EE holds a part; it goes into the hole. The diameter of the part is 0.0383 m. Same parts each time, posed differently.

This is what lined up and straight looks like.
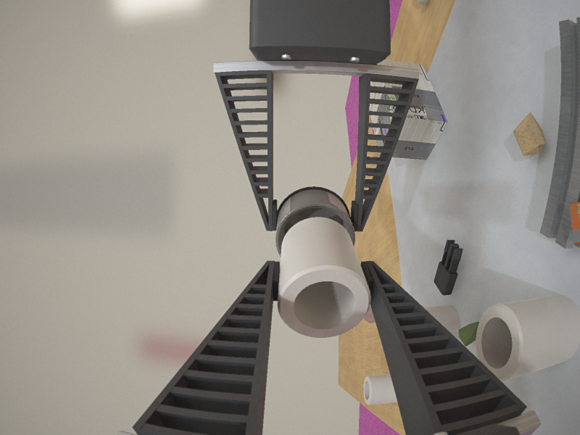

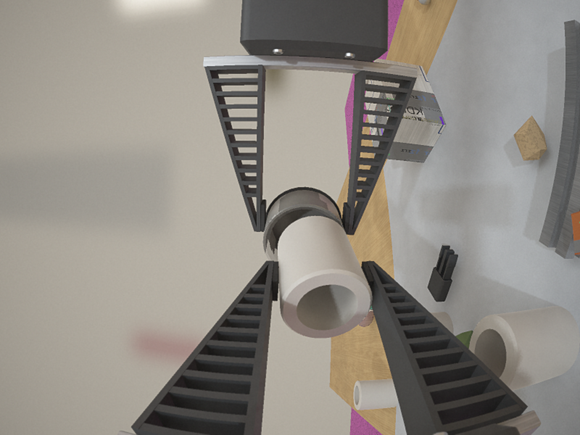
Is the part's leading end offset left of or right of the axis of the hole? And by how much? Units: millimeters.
4.4 mm right
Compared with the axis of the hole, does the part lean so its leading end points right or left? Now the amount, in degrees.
3 degrees left
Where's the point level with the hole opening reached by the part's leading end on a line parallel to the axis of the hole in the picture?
(312, 244)

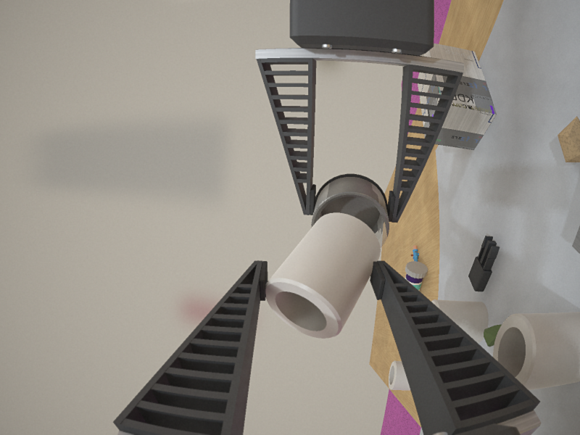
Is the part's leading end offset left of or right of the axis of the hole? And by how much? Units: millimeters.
2.0 mm left
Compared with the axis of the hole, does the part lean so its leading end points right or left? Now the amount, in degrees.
21 degrees right
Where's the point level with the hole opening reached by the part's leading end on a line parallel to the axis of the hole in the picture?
(346, 225)

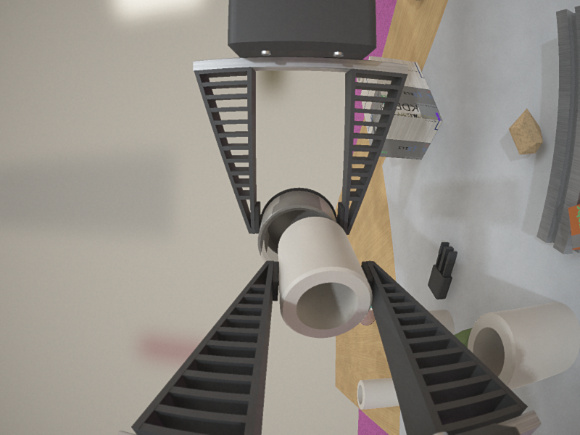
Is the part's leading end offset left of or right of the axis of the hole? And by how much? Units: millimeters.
7.5 mm right
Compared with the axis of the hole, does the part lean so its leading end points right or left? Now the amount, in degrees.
3 degrees left
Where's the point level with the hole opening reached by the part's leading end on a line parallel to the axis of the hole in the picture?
(313, 245)

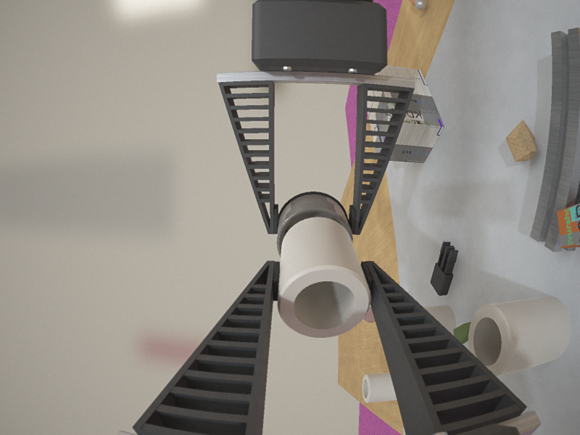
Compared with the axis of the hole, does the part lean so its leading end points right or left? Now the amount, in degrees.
0 degrees
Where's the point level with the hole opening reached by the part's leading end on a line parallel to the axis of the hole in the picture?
(315, 235)
